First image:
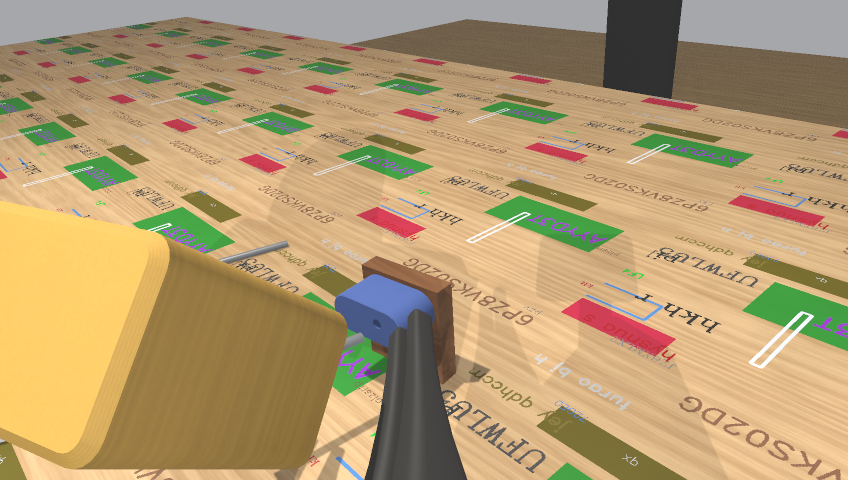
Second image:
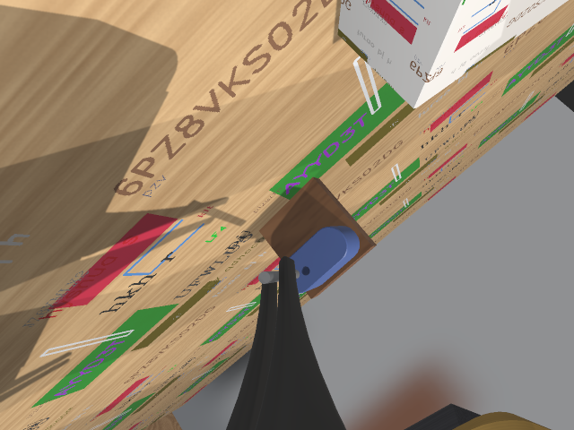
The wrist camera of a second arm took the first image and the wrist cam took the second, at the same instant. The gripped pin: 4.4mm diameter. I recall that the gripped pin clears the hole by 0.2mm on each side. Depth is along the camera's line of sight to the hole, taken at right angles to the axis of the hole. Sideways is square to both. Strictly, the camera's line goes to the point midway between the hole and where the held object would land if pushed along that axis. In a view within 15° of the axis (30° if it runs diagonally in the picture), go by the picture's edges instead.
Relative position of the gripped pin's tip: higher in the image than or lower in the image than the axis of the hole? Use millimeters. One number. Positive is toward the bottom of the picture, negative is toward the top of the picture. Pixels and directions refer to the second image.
0
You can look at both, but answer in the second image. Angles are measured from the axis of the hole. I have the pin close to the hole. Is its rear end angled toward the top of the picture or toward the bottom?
Top
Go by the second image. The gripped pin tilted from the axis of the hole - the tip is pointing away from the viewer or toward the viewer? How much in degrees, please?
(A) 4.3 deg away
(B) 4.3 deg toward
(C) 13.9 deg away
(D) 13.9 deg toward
C
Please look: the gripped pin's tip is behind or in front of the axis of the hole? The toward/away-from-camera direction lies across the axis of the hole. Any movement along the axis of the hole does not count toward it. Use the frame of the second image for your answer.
behind
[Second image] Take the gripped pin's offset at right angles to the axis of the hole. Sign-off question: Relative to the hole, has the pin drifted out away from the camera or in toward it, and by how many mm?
Out away from the camera, 1 mm
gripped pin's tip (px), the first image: (361, 337)
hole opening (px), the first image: (376, 324)
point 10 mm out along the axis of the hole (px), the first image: (360, 335)
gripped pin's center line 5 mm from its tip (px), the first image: (351, 341)
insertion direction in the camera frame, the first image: [0.64, -0.39, 0.67]
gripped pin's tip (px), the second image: (295, 274)
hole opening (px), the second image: (305, 270)
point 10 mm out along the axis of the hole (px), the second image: (297, 273)
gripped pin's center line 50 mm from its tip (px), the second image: (269, 277)
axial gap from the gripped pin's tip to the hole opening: 11 mm
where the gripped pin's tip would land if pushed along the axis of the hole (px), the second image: (303, 271)
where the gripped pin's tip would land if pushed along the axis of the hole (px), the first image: (378, 325)
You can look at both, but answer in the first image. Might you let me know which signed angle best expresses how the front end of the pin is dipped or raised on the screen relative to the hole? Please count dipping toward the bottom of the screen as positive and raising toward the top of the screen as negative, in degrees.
+11.8°
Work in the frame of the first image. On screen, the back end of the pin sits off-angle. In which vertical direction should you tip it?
Down
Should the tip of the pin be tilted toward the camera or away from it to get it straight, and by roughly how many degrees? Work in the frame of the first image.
Away from the camera, 7.6°
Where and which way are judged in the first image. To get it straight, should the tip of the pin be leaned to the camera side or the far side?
Lean it 7.6° to the far side.
